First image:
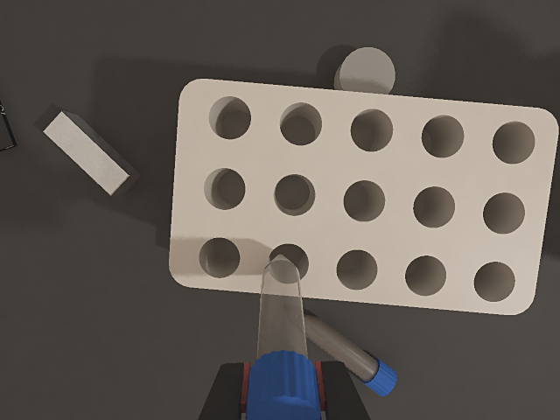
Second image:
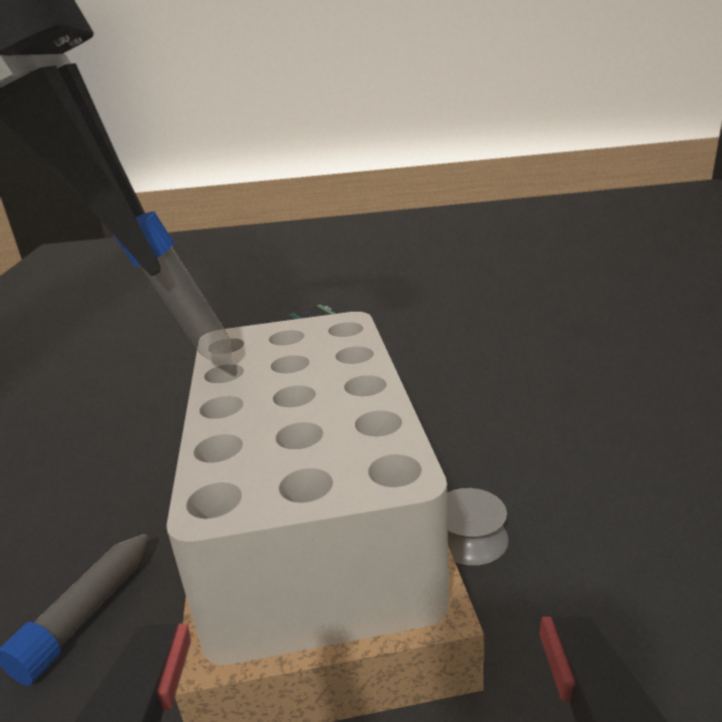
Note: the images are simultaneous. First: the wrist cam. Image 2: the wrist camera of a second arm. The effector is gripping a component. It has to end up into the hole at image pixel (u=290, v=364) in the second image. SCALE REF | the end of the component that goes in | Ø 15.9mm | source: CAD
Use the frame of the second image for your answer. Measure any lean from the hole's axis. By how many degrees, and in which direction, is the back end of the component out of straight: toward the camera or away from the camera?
1.5°, toward the camera
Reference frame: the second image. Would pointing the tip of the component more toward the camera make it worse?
No
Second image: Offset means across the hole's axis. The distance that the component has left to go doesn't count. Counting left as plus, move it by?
-29 mm
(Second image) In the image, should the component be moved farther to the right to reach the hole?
Yes
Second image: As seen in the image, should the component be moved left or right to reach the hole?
Right
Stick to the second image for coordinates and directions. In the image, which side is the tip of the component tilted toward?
Right
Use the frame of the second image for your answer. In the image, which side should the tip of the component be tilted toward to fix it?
Left
